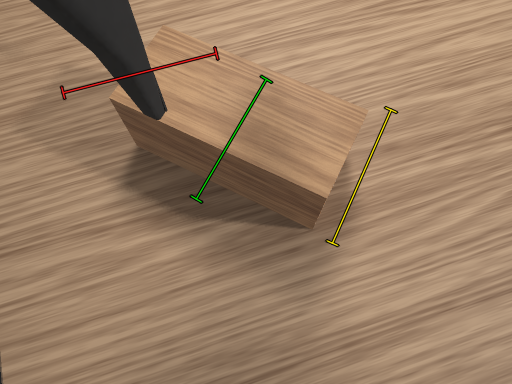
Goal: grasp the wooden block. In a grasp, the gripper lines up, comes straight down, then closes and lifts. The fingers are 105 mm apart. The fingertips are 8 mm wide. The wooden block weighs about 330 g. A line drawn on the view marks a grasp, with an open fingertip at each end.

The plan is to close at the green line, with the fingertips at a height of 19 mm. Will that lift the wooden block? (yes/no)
yes
